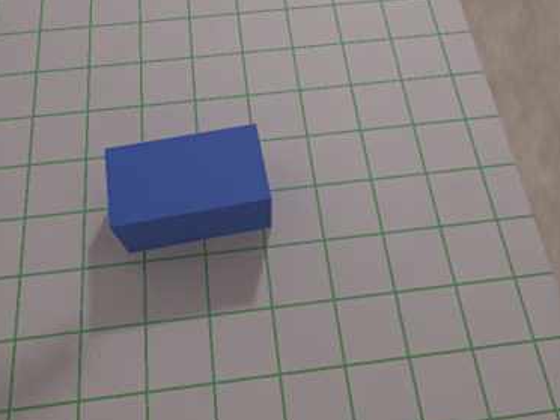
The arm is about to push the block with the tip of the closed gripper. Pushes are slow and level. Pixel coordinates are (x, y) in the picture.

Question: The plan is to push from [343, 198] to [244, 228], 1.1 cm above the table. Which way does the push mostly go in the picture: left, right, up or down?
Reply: left

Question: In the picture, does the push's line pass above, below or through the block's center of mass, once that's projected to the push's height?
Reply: Below it

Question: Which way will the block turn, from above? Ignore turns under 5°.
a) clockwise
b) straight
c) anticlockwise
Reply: a
